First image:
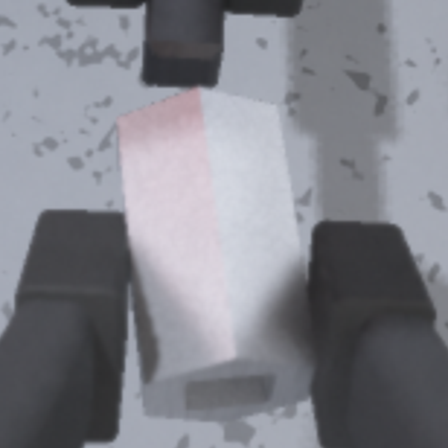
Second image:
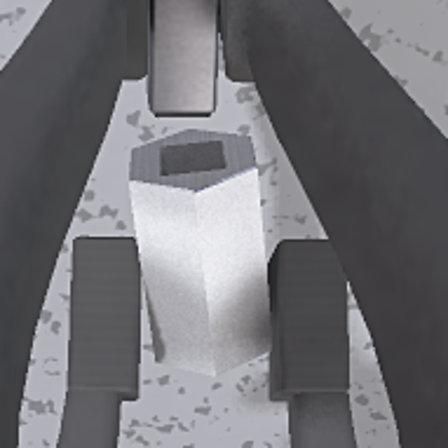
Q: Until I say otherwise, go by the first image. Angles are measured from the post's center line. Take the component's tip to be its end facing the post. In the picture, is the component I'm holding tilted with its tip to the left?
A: Yes
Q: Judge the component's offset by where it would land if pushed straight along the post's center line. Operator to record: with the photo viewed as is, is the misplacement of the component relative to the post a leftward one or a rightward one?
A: Rightward
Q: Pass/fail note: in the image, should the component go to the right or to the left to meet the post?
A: To the left
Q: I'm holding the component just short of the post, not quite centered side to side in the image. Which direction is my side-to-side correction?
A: Leftward.
